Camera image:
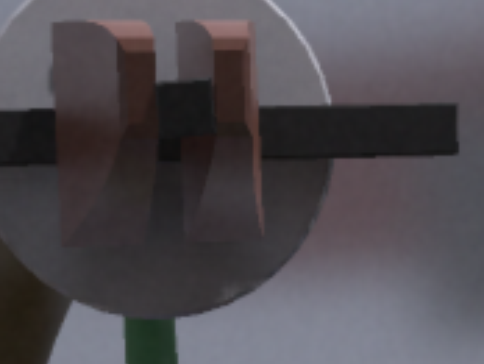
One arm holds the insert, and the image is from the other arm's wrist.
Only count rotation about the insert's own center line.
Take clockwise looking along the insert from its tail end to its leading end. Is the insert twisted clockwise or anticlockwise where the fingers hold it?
Clockwise
